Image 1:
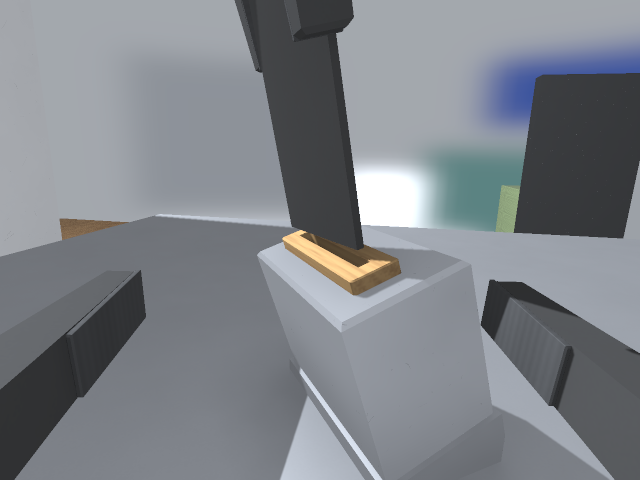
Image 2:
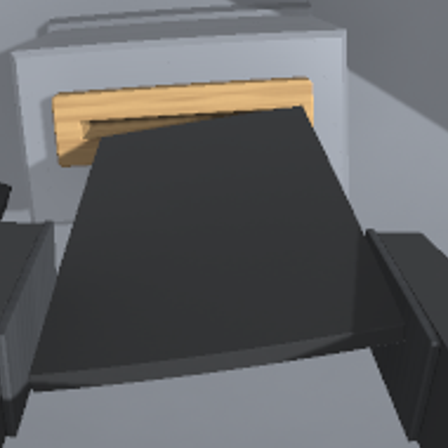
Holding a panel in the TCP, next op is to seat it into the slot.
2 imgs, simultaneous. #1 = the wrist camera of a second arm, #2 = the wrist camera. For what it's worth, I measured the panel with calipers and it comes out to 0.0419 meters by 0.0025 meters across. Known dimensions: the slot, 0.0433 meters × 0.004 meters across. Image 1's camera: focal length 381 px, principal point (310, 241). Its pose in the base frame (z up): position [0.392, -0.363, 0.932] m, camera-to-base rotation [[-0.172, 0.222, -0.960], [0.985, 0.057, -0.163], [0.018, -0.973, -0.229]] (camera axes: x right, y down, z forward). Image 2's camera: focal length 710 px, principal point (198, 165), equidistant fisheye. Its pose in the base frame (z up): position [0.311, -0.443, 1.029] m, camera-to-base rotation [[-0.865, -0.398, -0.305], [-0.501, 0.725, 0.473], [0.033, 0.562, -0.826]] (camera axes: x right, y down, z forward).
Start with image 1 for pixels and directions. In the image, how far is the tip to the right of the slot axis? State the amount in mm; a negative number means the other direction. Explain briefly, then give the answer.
Tip at (323, 236), slot at (329, 246)
Gap along the axis ≈ 2.8 mm
Pushed straight in, it lands at (325, 243)
Its miss has a component of 3.8 px left
Scale that way ≈ 3.02 px/mm
Offset = 3.8 / 3.02 = 1.3 mm
Answer: -1.3
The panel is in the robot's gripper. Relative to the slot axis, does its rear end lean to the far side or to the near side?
Far side
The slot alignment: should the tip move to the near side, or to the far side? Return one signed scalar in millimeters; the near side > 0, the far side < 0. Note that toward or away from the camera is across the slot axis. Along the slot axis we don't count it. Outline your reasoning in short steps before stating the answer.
Image 1: tip at (323, 236), slot at (329, 246)
Image 2: tip at (202, 126), slot at (183, 124)
Let g be the gap along the axis, d the offset away from image 1's camera, and s the offset to the right in image 1
s ≈ -1.3 mm
In image 1 it looks 3.9 mm out along the axis: 0.93 g + 0.36 d = 3.9
In image 2 it looks 3.8 mm across the axis (right is positive): 0.96 d - 0.27 s = 3.8
Solving: g = 2.8 mm, d = 3.6 mm
Answer: +3.6
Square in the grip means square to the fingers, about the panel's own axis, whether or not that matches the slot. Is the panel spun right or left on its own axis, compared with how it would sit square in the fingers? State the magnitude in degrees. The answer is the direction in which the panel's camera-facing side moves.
Right, 11°
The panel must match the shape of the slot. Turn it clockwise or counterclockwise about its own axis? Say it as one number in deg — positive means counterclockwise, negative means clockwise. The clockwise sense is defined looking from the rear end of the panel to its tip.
-6
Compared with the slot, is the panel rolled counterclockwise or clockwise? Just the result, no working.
Counterclockwise
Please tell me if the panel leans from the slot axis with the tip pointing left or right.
Left
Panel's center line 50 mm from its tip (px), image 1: (296, 75)
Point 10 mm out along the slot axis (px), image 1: (321, 218)
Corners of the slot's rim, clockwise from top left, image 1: (300, 235), (309, 231), (370, 261), (358, 266)
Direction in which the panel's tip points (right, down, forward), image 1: [0.17, 0.94, 0.31]
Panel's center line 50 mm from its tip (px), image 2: (208, 245)
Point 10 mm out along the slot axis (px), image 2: (183, 135)
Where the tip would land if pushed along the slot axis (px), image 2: (201, 123)
